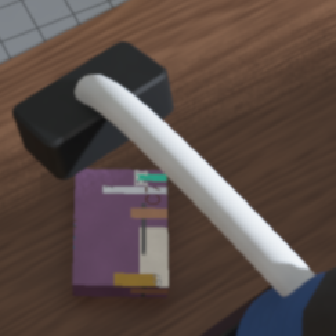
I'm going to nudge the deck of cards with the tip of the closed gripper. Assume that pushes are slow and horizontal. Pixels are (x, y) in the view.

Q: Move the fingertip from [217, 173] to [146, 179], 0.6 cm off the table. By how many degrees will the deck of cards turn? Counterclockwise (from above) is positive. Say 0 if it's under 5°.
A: 18
